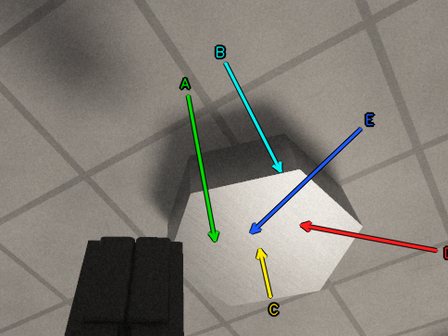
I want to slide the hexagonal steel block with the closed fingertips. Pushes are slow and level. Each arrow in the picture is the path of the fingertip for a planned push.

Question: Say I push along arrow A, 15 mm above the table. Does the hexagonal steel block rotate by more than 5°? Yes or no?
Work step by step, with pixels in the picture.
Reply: The push goes from (188, 96) to (214, 240).
In the picture, it goes mostly down.
The center of mass is at (256, 224). Projected to the push's height, it's at (257, 231).
The push's line passes left of the center of mass.
Pushing down, left of the center of mass, turns it counterclockwise.
Answer: Yes
